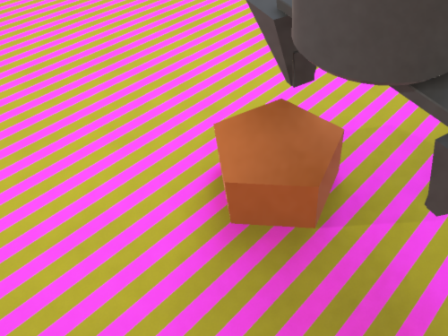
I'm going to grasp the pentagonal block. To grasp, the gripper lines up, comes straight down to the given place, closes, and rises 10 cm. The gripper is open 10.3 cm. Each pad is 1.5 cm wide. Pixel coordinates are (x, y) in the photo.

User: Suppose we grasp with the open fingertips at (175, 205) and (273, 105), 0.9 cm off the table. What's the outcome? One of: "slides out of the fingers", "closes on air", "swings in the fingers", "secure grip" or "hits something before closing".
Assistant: slides out of the fingers
